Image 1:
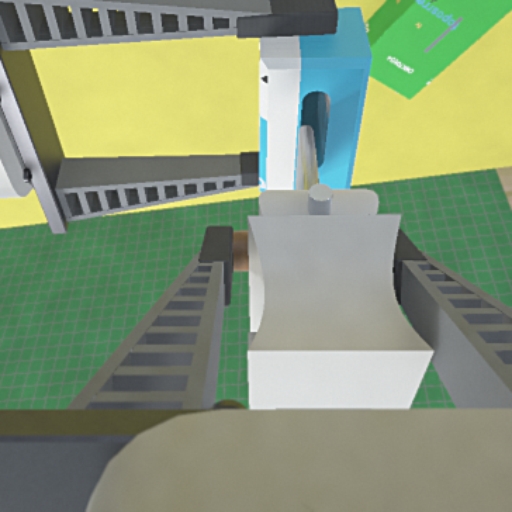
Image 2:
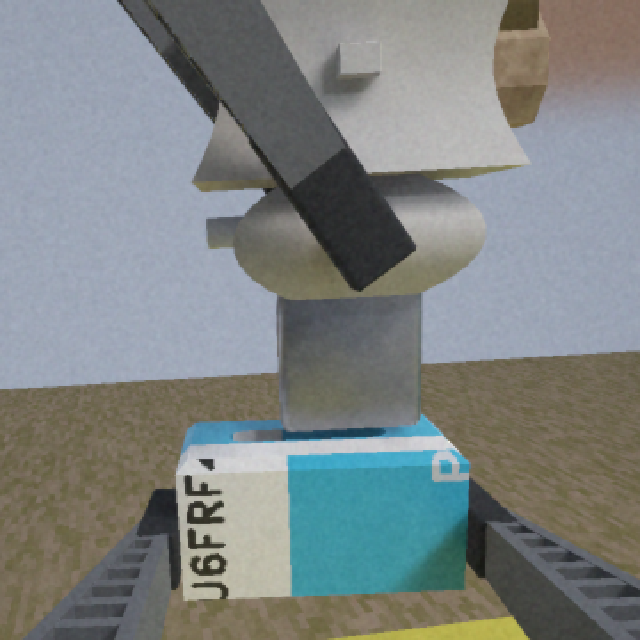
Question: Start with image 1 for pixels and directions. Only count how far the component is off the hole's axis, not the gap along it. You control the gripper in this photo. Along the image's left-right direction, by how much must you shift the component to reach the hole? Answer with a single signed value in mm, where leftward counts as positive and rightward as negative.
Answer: -3.8 mm
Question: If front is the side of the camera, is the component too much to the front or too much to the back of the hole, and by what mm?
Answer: Too much to the back, 8.5 mm.
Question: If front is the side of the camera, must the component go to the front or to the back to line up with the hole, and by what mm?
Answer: To the front, 8.5 mm.
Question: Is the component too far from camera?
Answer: Yes
